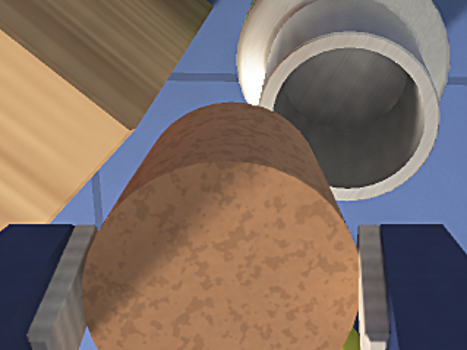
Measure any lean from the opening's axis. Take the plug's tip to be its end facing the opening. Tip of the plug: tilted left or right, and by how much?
Left by 6°
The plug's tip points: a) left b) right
a
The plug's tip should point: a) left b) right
b
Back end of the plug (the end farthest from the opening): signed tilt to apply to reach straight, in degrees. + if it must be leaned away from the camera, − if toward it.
6°
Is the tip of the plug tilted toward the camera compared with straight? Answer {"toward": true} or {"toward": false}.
{"toward": false}
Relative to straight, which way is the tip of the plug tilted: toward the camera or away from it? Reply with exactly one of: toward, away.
away
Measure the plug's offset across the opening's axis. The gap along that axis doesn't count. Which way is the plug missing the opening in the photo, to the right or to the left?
It's missing it to the left.
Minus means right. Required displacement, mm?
-17.3 mm
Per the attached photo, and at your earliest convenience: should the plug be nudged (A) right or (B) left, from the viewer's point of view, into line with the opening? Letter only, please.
A
